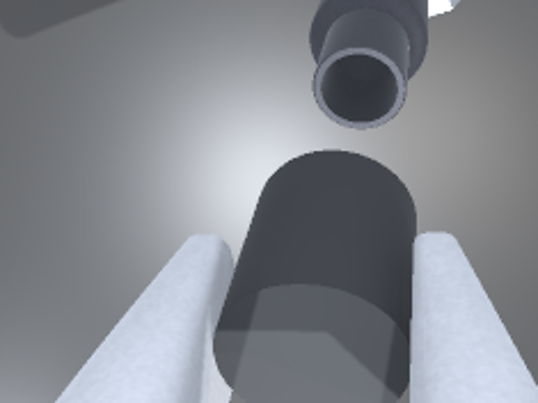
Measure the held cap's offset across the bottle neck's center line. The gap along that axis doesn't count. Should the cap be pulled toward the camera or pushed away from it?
pushed
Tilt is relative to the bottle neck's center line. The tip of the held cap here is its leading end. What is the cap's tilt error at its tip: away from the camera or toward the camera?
The tip is off by 2.1° away from the camera.
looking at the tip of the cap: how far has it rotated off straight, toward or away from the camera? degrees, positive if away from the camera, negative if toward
+2.1°
